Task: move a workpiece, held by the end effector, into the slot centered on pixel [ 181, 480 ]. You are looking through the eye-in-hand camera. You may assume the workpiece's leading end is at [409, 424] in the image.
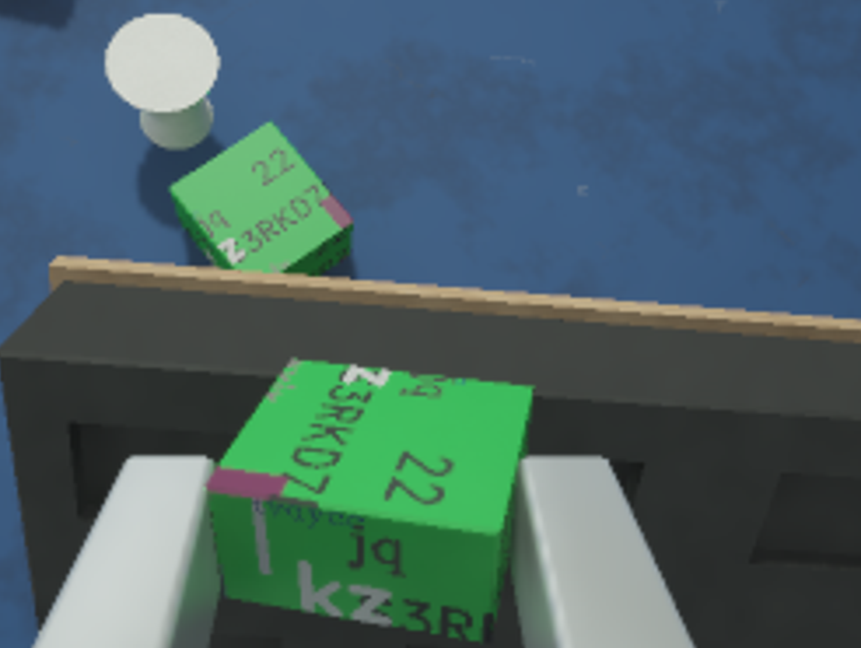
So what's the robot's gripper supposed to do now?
Swing the workpiece's rear end 13° to the right and 9° toward the viewer, pivoting on its leading end. Roll it 5° clockwise, as seen from its rear end. Move the workpiece 0.0246 m to the left and 0.0171 m away from the viewer. Then slide it straight in.
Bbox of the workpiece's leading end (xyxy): [292, 357, 533, 490]
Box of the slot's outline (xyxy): [67, 422, 289, 534]
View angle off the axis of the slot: 32°
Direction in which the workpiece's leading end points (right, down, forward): [0.25, -0.59, 0.77]
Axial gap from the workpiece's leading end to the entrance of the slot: 0.0090 m
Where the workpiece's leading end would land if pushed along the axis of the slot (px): [405, 390]
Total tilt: 16°
